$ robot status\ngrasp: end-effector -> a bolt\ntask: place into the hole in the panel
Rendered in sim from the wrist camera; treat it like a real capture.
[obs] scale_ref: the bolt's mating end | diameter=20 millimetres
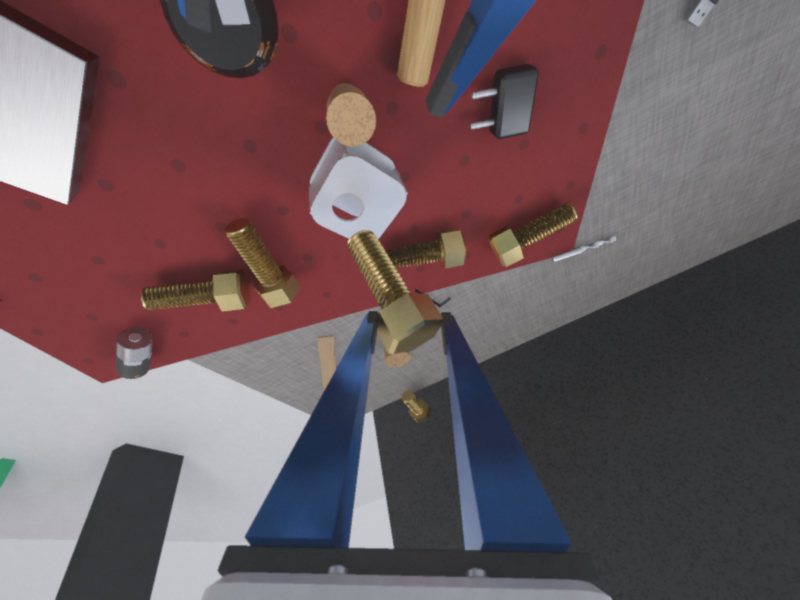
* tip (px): [360, 240]
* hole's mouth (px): [348, 207]
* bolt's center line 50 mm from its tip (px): [396, 301]
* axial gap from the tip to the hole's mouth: 27.6 mm
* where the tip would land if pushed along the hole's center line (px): [356, 217]
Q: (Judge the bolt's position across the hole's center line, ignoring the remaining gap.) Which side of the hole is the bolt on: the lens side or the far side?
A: the far side
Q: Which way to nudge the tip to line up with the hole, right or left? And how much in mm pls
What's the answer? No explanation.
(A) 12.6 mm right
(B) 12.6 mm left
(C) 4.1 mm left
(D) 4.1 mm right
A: C
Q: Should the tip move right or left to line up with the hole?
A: left
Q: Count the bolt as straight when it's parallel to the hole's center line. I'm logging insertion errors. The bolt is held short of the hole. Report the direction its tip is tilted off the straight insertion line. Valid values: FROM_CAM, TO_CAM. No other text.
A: TO_CAM
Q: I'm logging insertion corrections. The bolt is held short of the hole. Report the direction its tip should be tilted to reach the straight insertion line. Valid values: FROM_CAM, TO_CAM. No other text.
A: FROM_CAM
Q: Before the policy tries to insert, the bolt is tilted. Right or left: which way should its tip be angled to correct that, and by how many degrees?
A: Right, 15 degrees
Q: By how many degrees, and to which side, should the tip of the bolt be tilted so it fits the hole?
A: 15° to the right
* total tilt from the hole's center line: 22°
